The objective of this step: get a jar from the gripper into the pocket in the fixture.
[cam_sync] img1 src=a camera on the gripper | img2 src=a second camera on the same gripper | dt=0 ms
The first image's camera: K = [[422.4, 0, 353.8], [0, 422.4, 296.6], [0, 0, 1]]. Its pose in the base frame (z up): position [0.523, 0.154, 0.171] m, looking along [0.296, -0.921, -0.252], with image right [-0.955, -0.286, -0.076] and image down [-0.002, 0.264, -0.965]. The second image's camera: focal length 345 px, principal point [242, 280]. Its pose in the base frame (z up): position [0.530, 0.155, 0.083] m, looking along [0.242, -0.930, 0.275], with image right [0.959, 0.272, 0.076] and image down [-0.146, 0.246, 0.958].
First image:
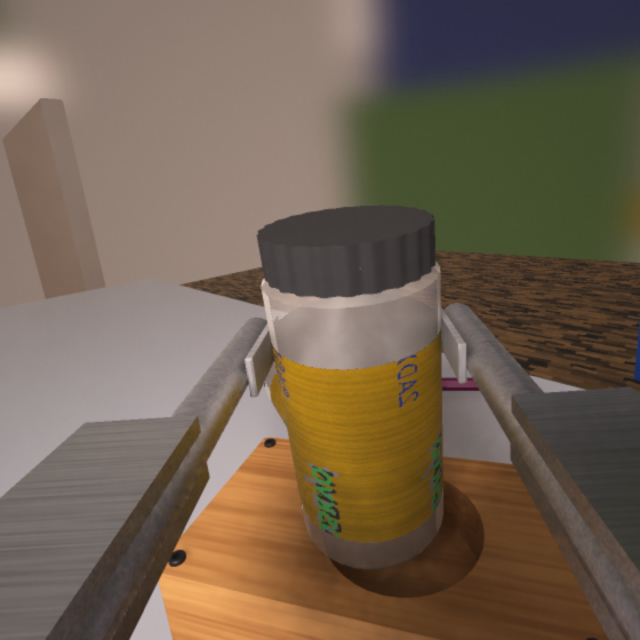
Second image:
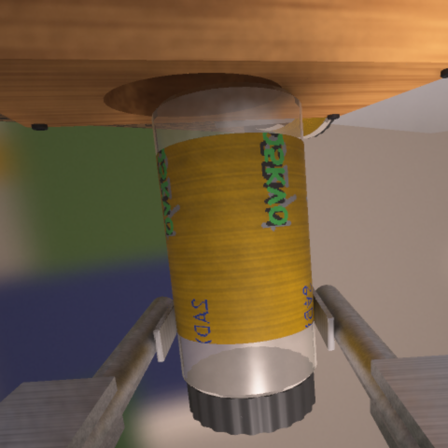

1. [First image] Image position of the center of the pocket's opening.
[401, 522]
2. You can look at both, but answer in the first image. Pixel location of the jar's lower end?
[373, 506]
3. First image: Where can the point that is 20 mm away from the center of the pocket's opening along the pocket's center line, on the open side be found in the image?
[398, 473]
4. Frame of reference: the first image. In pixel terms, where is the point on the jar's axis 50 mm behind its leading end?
[361, 387]
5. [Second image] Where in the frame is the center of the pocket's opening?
[195, 99]
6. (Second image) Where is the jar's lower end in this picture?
[226, 111]
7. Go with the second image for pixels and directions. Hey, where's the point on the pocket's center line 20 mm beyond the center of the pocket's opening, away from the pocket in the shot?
[202, 166]
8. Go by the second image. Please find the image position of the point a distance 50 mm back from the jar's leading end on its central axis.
[239, 260]
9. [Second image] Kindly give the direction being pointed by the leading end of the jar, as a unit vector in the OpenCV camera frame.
[-0.09, -0.99, -0.15]
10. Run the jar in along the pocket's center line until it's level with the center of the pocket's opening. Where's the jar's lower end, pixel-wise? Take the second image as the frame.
[225, 100]
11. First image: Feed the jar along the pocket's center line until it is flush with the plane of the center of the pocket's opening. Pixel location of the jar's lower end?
[373, 513]
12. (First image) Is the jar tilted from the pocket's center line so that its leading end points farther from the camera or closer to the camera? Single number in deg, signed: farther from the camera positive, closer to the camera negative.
7
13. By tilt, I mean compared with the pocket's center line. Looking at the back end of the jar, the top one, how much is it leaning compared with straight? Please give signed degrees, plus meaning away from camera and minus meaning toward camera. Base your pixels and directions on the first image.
-7°
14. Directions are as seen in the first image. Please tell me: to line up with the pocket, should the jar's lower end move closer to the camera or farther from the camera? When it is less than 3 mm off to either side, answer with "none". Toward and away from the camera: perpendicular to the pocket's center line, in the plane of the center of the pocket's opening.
Closer
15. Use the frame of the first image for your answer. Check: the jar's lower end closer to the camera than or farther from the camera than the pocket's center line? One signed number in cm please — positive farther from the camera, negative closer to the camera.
0.50
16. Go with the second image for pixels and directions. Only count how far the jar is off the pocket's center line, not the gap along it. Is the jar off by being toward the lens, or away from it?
Away from the lens, 4.5 mm.
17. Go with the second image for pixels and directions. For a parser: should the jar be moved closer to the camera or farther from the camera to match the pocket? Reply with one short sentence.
It should be moved closer to the camera.
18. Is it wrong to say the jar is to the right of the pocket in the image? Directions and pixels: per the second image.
No
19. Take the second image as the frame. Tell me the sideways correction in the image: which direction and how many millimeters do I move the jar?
Left, 9.7 mm
